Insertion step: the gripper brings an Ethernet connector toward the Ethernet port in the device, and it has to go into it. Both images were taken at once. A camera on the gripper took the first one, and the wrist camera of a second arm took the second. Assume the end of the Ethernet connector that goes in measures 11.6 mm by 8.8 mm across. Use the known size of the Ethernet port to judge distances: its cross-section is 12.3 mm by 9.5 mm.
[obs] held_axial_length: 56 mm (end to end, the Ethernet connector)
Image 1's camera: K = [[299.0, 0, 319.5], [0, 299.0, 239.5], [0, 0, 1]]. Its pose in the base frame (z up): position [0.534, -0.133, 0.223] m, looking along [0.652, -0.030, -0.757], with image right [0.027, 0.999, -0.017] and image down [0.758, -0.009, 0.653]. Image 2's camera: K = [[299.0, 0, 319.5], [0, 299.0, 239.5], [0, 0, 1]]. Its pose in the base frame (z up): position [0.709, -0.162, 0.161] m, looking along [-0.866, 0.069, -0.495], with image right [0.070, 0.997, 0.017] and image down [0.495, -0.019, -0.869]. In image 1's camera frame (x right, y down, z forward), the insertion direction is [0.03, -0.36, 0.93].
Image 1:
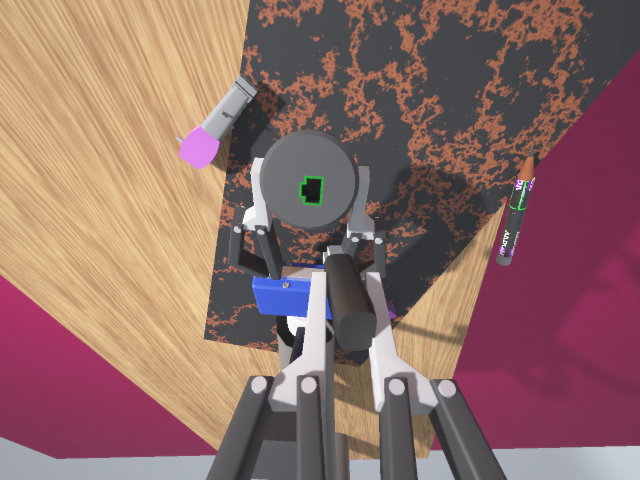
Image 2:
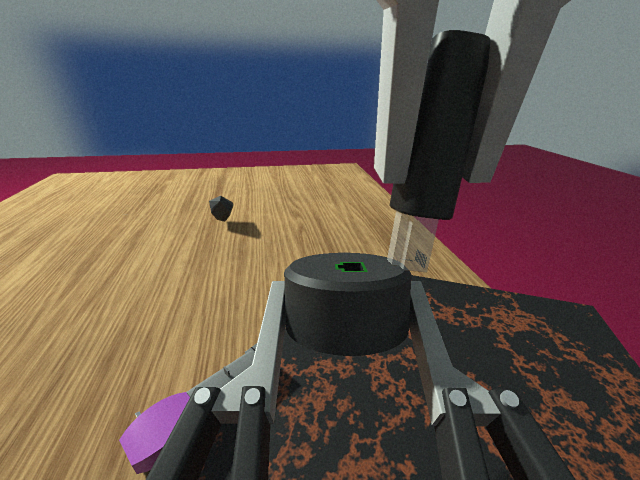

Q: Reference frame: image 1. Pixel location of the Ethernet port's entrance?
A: (313, 190)
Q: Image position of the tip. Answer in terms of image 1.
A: (333, 255)
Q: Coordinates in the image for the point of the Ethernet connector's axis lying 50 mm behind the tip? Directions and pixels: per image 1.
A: (354, 320)
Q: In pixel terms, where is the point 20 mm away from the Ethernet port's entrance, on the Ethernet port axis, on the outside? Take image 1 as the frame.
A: (311, 200)
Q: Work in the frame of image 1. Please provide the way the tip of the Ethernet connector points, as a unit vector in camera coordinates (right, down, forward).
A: [-0.11, -0.42, 0.90]
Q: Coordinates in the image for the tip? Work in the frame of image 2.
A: (407, 264)
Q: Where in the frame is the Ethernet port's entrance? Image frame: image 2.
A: (353, 266)
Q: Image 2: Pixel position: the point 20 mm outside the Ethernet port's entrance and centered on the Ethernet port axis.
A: (353, 215)
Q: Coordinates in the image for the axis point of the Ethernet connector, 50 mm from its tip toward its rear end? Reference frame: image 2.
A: (447, 73)
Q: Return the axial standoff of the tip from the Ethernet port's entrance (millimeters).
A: 8.8 mm
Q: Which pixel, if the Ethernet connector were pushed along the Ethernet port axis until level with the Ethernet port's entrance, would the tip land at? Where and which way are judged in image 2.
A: (406, 293)
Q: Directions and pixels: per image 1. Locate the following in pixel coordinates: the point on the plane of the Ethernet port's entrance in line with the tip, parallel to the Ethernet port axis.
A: (333, 249)
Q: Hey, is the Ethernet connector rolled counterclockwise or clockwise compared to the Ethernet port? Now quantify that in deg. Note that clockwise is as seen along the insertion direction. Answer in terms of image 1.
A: counterclockwise, 4 deg
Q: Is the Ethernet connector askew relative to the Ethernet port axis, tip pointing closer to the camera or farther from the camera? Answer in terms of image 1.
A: closer
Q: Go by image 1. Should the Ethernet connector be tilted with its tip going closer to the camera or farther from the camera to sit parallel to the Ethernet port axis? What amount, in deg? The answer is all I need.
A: farther, 4 deg
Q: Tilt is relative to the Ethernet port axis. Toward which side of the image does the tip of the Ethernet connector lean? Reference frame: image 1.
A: Left
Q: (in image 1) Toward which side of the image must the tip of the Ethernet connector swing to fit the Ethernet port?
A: Right
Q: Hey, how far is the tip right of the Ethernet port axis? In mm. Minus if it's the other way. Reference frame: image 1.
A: 11.9
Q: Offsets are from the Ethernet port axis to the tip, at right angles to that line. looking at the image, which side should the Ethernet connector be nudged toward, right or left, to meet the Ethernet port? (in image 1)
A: left
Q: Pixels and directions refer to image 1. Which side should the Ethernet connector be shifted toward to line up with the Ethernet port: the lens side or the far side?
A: the lens side
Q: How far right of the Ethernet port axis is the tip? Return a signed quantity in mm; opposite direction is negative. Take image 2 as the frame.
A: 17.8
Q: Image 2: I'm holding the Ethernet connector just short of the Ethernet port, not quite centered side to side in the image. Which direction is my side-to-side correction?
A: Leftward.
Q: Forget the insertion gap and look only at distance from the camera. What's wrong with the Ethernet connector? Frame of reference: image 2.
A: Too close to the camera.
